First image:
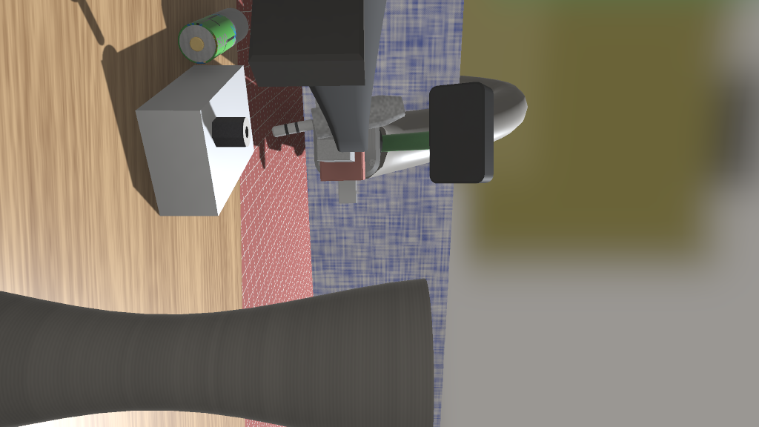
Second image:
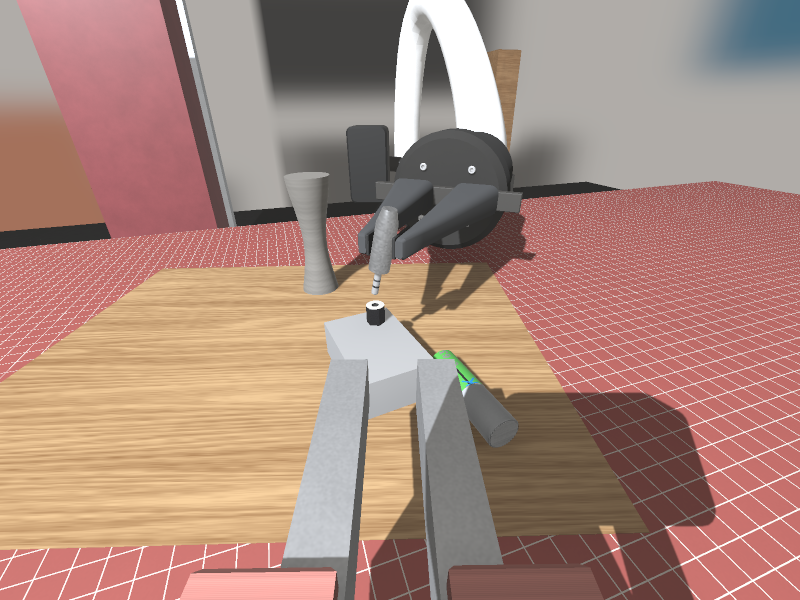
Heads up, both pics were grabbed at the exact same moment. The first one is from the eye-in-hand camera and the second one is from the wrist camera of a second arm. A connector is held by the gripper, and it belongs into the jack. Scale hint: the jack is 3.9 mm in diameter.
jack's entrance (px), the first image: (246, 132)
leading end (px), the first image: (272, 132)
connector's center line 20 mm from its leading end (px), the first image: (331, 120)
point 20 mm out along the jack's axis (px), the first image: (307, 132)
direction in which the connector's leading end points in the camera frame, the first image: [-0.98, 0.20, -0.06]
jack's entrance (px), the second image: (375, 304)
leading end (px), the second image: (374, 293)
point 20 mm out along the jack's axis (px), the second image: (373, 269)
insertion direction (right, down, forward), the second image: [0.01, 0.88, 0.47]
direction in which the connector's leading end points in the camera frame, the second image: [-0.19, 0.83, 0.52]
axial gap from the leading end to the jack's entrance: 8.0 mm
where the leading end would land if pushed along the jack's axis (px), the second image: (375, 307)
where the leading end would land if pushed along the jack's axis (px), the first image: (248, 132)
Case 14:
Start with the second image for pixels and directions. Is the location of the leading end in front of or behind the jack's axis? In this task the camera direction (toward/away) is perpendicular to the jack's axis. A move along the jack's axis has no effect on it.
in front
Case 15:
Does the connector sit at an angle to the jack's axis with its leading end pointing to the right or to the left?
left
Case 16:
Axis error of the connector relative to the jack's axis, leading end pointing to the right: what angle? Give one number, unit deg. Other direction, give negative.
-11
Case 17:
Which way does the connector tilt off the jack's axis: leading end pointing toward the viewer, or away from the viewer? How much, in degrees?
5 degrees away
